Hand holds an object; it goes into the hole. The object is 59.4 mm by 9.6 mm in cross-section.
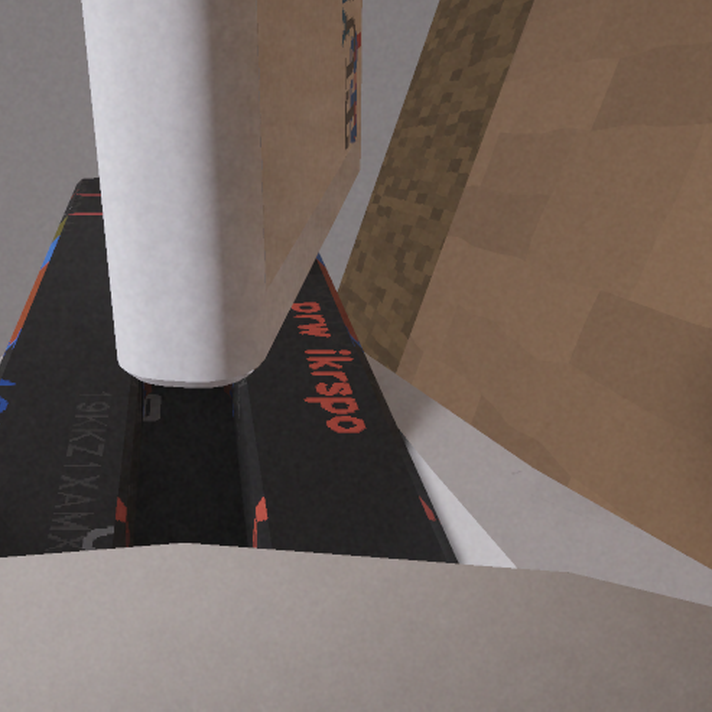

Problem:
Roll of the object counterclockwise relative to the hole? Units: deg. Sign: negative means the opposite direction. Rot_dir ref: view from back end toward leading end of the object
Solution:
-16.5
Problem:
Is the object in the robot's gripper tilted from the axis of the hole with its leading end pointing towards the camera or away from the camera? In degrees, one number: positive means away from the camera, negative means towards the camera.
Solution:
0.2
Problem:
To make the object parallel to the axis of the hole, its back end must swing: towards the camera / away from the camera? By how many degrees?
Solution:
0.2 degrees away
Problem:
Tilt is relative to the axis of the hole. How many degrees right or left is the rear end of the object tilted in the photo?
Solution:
3.3° left.
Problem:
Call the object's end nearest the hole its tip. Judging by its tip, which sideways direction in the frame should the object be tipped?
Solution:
Left
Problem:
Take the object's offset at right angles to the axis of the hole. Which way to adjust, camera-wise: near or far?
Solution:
Far.
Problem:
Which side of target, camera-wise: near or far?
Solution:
Near.
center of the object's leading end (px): (271, 246)
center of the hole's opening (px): (189, 421)
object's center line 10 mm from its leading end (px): (267, 132)
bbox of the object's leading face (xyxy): [138, 170, 352, 384]
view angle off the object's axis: 72.6 degrees
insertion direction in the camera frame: [0.02, 0.92, 0.39]
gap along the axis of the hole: 21 mm
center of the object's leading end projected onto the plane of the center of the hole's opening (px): (264, 458)
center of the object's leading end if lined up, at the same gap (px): (188, 223)
